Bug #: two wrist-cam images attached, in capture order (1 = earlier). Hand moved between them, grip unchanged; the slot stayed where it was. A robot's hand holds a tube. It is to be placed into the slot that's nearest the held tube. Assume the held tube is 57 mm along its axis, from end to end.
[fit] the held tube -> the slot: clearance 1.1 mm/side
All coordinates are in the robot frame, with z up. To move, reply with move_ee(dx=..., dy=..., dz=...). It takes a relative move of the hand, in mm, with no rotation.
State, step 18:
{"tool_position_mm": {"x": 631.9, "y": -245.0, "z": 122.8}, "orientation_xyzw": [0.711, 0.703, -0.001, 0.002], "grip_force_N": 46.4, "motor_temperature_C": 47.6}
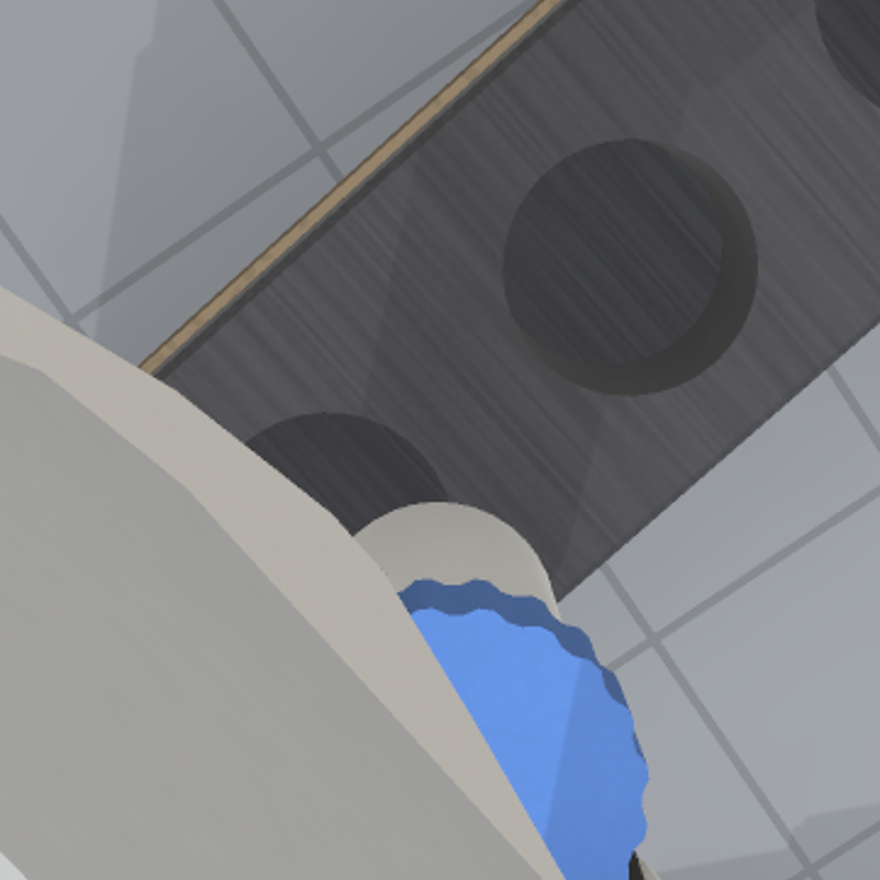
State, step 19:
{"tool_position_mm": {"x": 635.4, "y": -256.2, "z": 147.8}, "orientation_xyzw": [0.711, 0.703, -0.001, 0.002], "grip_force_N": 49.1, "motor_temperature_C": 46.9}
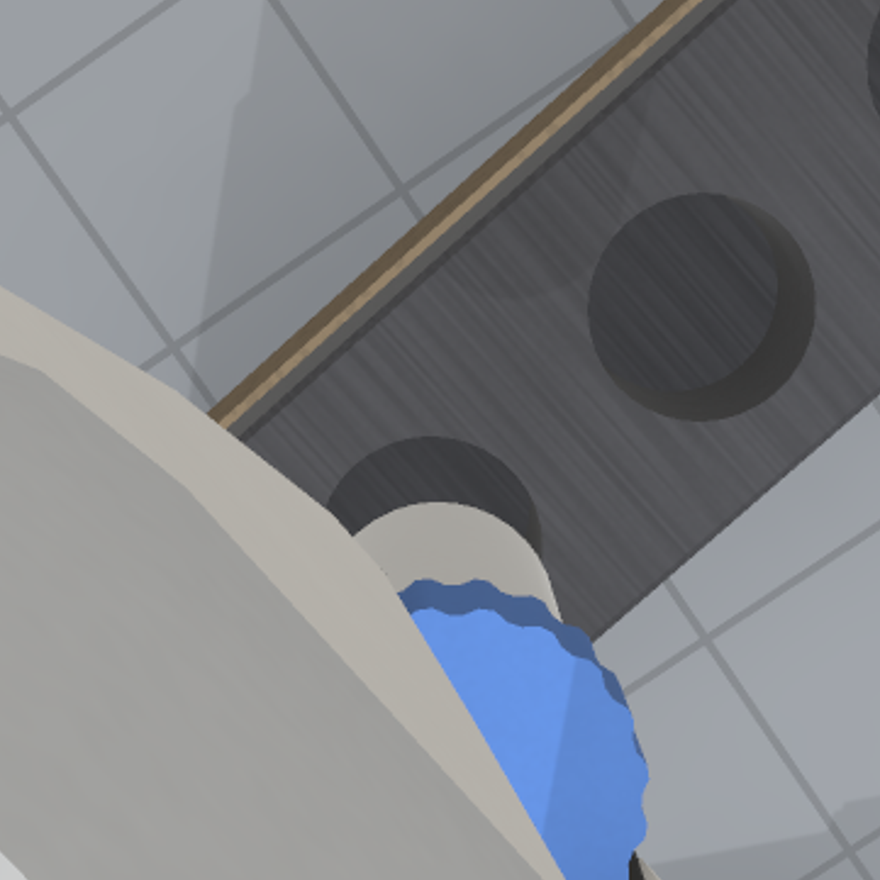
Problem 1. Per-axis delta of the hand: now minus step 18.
{"x": 3.5, "y": -11.2, "z": 25.0}
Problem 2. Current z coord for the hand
147.8
